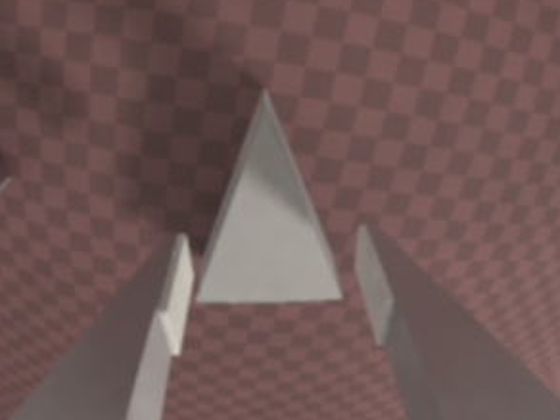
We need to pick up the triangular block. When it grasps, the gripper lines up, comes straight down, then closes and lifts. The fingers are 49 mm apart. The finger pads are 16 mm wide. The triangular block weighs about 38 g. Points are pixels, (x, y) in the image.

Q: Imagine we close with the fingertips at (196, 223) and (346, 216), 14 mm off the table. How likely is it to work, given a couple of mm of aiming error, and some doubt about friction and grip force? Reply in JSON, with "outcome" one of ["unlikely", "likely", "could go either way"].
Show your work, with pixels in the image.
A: Way in: clear.
The fingers overlap it by 10 mm from their tips.
Width at the pads: 35 mm
Once gripped, the pads press on it about 20° from head-on.
Weight: about 38 g
Center of mass: (267, 228), 4 mm horizontally from the middle of where it's gripped
The pads can hold that.
Answer: {"outcome": "likely"}
